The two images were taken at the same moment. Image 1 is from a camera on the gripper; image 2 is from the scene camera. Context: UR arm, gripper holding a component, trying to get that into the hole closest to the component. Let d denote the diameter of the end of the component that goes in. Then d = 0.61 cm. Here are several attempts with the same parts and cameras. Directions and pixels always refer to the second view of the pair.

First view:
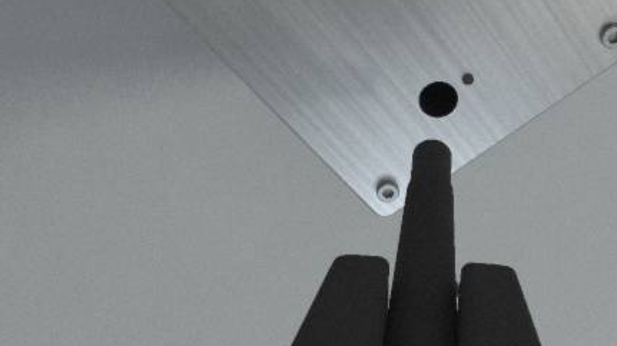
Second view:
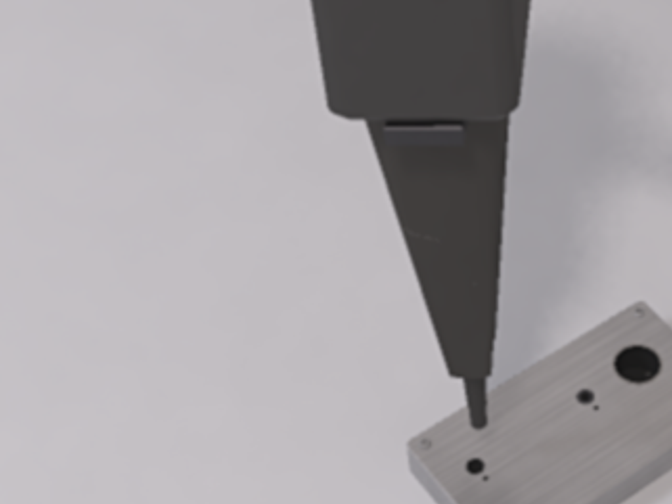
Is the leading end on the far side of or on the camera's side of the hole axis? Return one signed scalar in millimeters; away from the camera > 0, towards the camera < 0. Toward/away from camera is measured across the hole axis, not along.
3.1
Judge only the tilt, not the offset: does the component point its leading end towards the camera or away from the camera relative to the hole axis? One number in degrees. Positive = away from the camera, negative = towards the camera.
-8
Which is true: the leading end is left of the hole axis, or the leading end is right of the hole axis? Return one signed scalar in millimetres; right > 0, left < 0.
2.2
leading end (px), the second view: (479, 423)
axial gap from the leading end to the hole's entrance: 21.1 mm

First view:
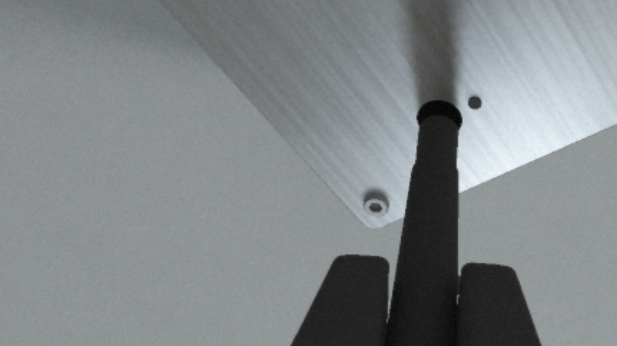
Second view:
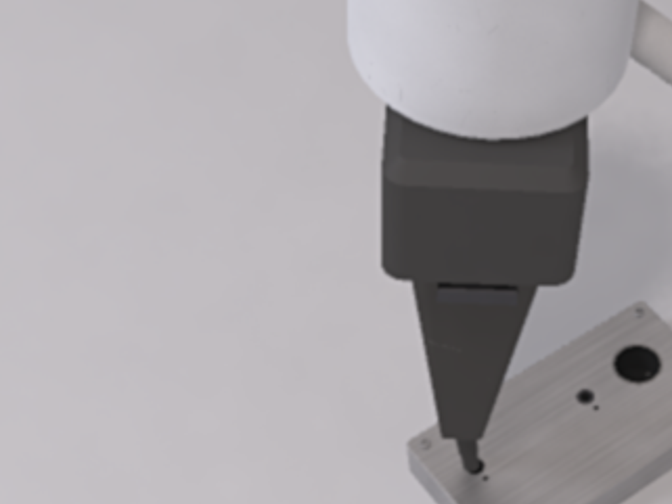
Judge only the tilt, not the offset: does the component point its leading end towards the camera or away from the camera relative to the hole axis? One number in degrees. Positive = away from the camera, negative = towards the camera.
1
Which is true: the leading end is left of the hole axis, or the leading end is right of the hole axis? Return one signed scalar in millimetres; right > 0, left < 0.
-1.3
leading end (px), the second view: (471, 464)
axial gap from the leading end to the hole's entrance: 1.0 mm

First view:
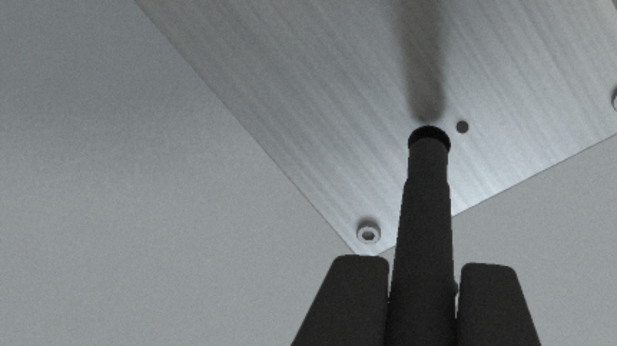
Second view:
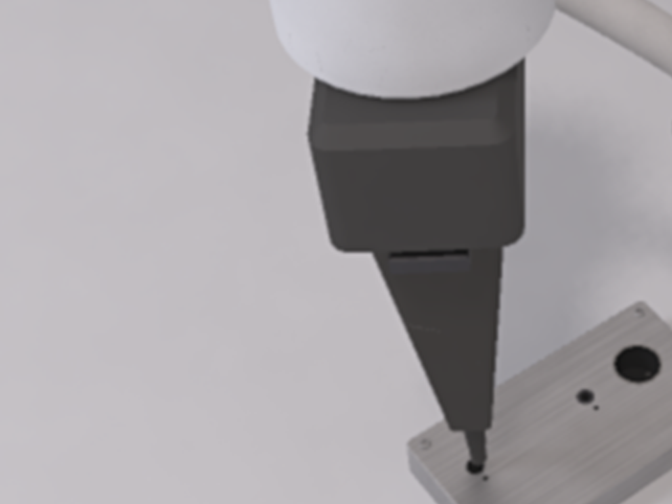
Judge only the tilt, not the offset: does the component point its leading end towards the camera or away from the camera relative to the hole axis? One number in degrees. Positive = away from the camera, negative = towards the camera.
1
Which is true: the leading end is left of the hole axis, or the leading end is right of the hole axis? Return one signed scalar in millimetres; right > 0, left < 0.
1.4
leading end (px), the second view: (478, 457)
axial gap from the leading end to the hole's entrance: 5.1 mm

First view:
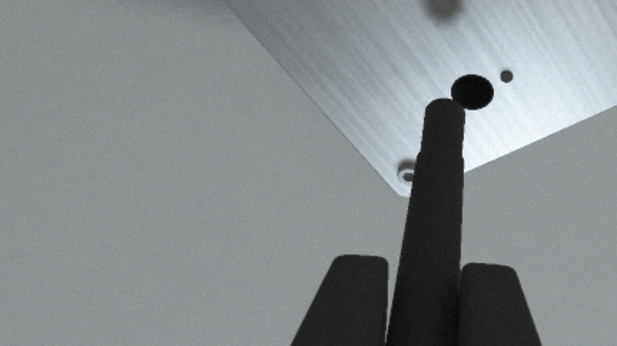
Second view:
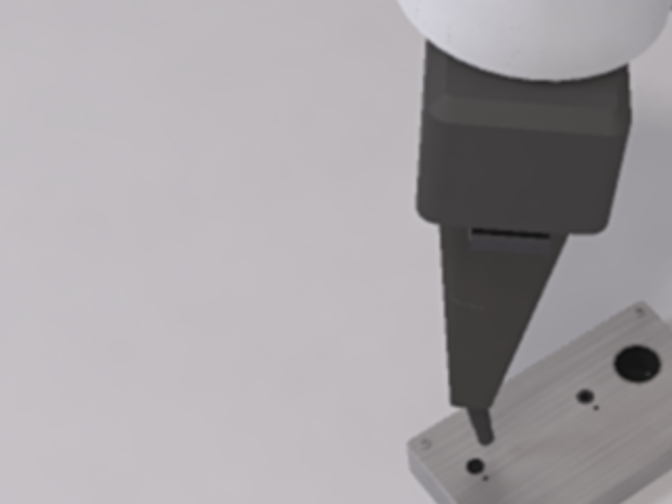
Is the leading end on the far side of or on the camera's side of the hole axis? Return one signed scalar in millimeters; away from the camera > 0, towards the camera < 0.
3.7
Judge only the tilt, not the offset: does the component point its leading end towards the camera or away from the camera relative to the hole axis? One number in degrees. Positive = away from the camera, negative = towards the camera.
-2
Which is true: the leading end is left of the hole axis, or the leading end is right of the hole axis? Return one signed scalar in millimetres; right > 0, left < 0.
4.4
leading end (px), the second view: (486, 439)
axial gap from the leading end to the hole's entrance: 10.6 mm

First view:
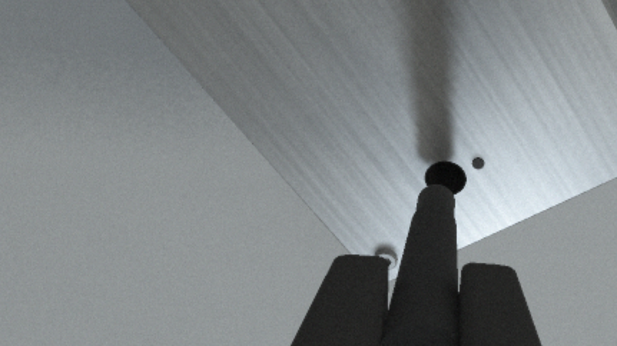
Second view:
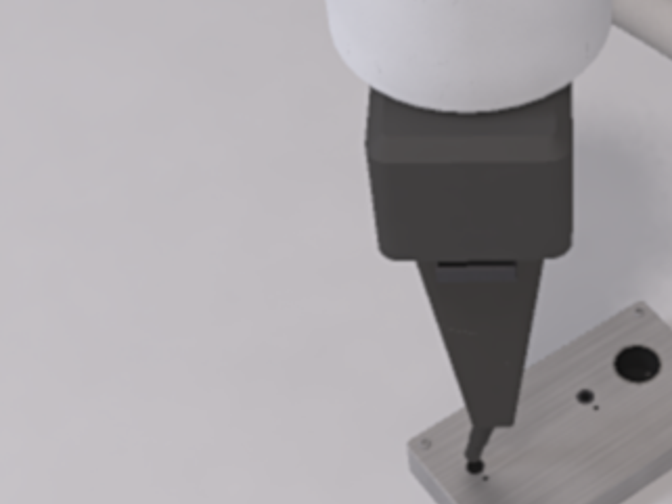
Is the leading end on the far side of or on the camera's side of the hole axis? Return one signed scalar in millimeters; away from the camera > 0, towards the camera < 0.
1.2
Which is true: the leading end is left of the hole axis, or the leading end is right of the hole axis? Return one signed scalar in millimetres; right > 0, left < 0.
-0.7
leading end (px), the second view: (472, 455)
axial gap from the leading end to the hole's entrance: 5.3 mm
